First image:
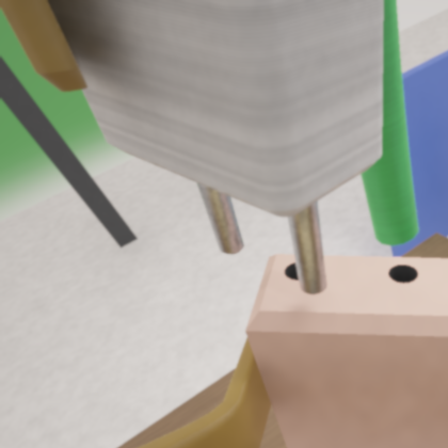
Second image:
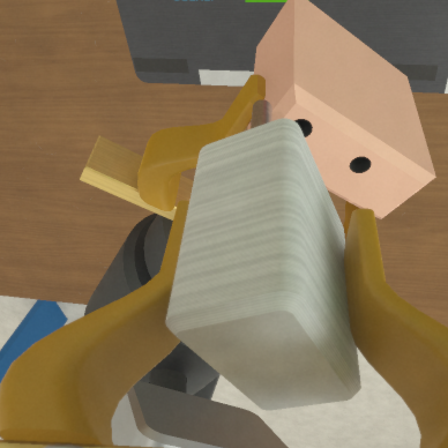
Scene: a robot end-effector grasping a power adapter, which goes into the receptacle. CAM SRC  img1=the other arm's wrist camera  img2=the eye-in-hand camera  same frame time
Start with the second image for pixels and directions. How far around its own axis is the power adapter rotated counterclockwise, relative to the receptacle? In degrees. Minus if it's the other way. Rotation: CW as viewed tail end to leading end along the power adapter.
-33
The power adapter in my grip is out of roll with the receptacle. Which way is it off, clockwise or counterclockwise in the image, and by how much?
Clockwise, by 33°.
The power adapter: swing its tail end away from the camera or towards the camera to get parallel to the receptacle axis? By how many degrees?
1° away
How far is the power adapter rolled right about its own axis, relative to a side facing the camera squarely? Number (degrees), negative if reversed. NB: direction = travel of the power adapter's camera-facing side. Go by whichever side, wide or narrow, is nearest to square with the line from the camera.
-23
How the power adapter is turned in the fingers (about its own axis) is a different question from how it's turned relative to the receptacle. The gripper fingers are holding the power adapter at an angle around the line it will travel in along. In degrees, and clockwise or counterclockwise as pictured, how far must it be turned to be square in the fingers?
24 degrees, clockwise
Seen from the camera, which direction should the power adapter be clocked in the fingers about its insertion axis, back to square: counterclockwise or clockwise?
clockwise
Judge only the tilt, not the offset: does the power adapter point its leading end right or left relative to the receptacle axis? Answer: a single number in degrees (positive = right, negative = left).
-1
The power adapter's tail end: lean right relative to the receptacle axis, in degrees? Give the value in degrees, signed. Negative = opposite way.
1
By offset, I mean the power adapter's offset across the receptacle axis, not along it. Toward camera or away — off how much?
5.3 mm toward the camera.
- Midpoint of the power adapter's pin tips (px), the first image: [271, 267]
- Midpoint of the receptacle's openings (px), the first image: [351, 272]
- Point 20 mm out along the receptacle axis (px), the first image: [344, 157]
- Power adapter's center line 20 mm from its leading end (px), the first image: [241, 139]
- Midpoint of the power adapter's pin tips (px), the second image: [278, 140]
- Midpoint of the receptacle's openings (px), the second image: [331, 147]
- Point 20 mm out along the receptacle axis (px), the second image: [336, 205]
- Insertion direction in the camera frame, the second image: [0.04, -0.79, 0.61]
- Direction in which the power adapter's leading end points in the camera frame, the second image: [0.03, -0.78, 0.63]
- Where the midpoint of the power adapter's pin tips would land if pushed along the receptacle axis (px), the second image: [279, 132]
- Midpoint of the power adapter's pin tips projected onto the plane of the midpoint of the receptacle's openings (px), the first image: [275, 283]
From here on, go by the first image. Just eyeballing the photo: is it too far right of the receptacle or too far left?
It's too far left.
